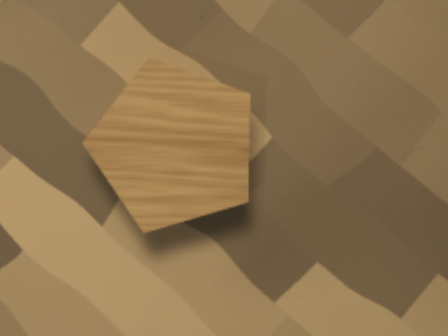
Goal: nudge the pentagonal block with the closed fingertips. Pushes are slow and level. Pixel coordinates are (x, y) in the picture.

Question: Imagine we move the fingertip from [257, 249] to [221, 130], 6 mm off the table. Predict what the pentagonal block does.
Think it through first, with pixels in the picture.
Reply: In the picture, it goes mostly up.
The center of mass is at [173, 146].
The push's line passes right of the center of mass.
Pushing up, right of the center of mass, turns it counterclockwise.
Answer: It slides, and turns counterclockwise by about 40° (seen from above).
